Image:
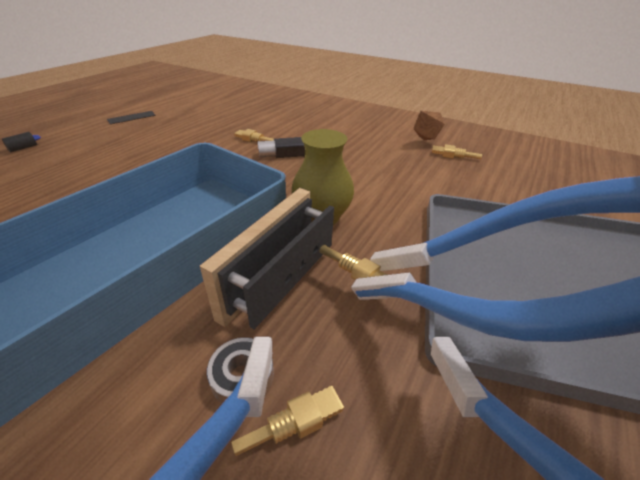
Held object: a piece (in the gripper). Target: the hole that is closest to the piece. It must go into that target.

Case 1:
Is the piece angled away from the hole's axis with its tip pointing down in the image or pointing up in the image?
Up

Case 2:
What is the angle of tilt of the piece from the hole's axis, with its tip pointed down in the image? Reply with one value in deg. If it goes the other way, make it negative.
-4

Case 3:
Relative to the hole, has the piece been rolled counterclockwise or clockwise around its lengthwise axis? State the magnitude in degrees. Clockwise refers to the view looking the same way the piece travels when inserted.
Hard to tell from this view: probably between 40 degrees clockwise and 12 degrees counterclockwise. A closer look or another angle would help.

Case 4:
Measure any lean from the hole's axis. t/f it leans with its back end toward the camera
true

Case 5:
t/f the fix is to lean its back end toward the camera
false

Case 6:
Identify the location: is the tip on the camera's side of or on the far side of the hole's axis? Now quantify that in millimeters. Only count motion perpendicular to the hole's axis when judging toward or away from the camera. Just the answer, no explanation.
2.0 mm to the far side

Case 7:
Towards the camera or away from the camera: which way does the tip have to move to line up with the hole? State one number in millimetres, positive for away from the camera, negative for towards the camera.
-2.0
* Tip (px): [322, 249]
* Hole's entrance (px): [315, 249]
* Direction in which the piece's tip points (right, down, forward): [-0.78, -0.39, 0.48]
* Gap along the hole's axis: 2.7 mm
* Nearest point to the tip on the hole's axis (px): [319, 251]
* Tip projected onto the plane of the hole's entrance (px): [318, 247]
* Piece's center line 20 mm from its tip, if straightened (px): [351, 261]
